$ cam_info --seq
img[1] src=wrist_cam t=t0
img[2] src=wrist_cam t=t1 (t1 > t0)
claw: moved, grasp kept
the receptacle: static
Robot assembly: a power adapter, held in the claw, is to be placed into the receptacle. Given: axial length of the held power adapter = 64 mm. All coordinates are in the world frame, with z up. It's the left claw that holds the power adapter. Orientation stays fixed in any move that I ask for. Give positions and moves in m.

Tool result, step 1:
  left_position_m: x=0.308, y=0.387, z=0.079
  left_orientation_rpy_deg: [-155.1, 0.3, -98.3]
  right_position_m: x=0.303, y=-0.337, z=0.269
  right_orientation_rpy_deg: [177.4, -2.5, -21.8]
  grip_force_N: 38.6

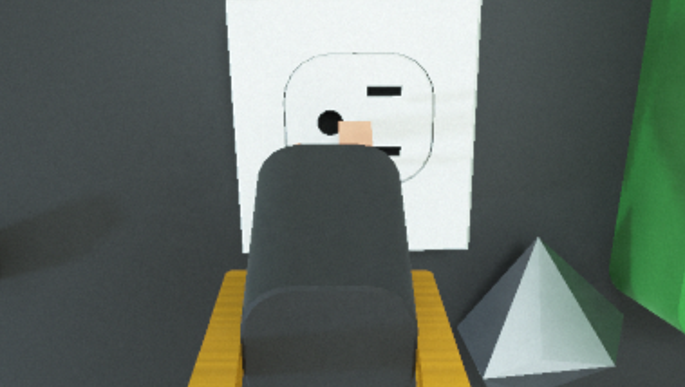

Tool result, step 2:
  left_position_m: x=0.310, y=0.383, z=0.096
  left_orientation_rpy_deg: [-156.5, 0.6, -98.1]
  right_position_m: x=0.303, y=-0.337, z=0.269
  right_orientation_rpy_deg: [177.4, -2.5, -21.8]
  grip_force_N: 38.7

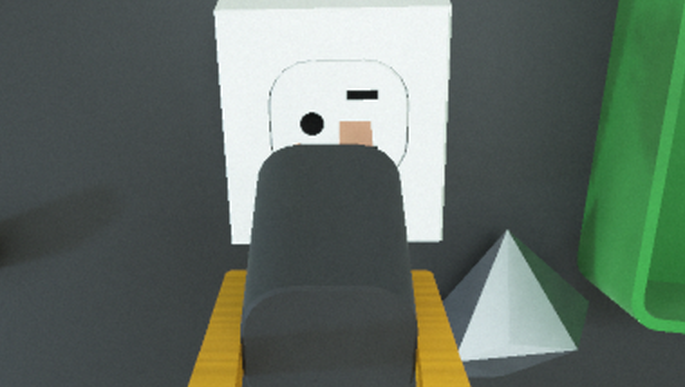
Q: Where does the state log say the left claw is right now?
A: x=0.310, y=0.383, z=0.096

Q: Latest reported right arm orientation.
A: [177.4, -2.5, -21.8]
